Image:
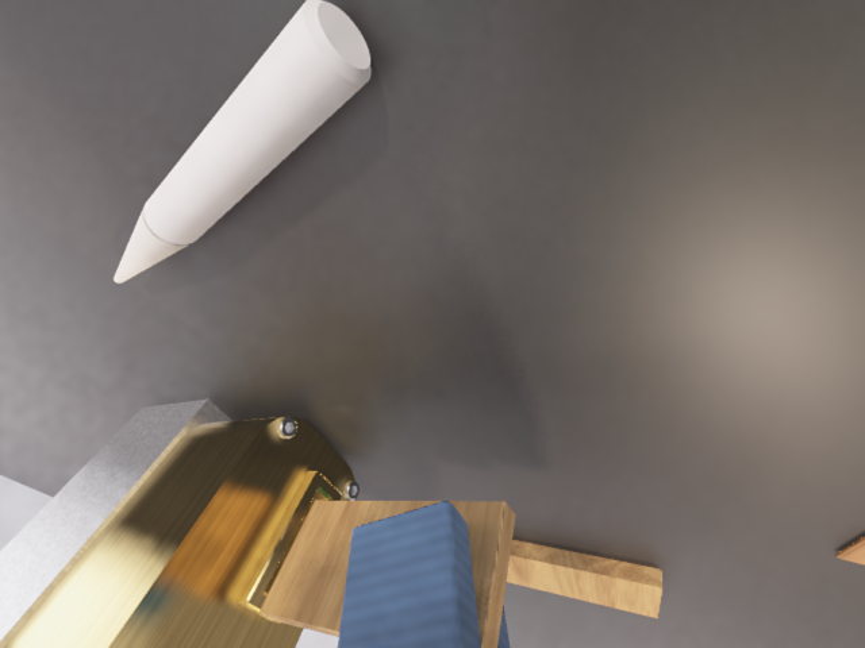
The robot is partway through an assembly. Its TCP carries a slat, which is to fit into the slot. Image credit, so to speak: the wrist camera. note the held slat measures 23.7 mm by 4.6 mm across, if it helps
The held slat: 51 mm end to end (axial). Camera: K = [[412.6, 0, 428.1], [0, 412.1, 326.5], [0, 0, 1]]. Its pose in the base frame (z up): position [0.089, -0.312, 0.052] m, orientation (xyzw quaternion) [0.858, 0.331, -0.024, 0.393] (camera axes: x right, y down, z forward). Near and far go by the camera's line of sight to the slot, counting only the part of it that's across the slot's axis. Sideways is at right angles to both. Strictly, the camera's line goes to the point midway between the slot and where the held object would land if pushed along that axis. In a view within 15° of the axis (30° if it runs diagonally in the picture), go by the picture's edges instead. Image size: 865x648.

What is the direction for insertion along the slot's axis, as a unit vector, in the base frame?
[-0.44, -0.90, 0.00]
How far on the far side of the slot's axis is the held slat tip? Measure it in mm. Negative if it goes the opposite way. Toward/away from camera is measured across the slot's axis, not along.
-5
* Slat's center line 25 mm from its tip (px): (379, 565)
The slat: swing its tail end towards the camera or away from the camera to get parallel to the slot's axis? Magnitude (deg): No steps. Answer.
3.0° away
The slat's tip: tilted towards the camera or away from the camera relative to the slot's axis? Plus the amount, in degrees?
3.0° away
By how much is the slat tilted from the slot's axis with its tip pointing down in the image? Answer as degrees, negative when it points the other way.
2.2
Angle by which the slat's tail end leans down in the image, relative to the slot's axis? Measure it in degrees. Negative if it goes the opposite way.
-2.2
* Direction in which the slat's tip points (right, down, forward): [-0.81, 0.22, 0.54]
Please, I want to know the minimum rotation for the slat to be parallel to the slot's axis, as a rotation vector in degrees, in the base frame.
[1, -1, -4]
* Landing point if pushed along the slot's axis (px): (281, 553)
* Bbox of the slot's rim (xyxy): [266, 490, 330, 600]
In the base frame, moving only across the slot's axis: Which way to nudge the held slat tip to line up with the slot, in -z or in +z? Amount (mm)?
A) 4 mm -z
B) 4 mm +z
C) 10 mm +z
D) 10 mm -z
A
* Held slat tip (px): (295, 555)
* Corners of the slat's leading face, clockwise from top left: (314, 500), (326, 510), (274, 620), (258, 611)
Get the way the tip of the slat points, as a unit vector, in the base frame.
[-0.39, -0.92, 0.02]
